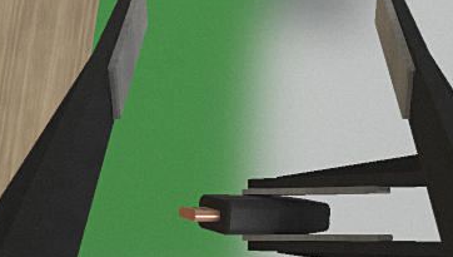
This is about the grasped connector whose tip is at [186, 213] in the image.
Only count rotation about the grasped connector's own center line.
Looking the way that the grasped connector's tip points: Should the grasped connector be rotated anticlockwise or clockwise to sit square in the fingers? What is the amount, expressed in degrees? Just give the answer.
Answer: 8° clockwise
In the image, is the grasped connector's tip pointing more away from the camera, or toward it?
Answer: Toward
